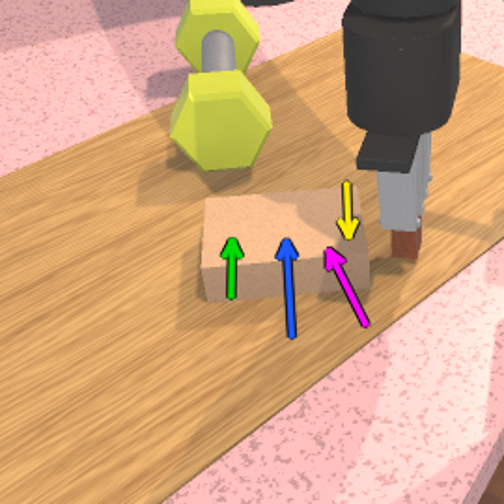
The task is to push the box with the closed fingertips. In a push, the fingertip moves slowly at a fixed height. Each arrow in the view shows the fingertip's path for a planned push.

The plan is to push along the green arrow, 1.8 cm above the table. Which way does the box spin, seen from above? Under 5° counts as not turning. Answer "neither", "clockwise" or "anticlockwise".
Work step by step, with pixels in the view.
The push goes from (231, 296) to (232, 241).
In the view, it goes mostly up.
The center of mass is at (286, 242). Projected to the push's height, it's at (285, 233).
The push's line passes left of the center of mass.
Pushing up, left of the center of mass, turns it clockwise.
Answer: clockwise
